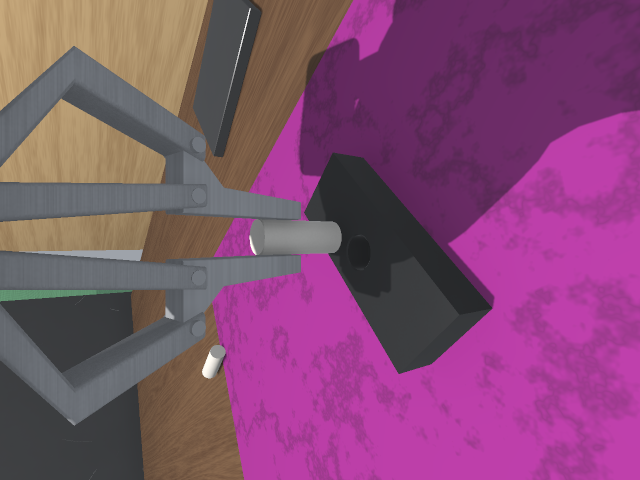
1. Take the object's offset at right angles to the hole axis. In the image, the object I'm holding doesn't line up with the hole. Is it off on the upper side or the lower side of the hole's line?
upper
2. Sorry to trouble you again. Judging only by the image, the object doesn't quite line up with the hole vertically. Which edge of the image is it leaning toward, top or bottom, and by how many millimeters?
Top, 6.6 mm
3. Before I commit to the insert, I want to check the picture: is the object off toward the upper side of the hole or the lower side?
It's off toward the upper side in the picture.
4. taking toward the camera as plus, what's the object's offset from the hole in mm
-14.9 mm
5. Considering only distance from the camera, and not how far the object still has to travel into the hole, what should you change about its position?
Move it closer to the camera
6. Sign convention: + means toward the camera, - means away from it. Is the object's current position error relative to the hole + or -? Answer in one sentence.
The error is -.
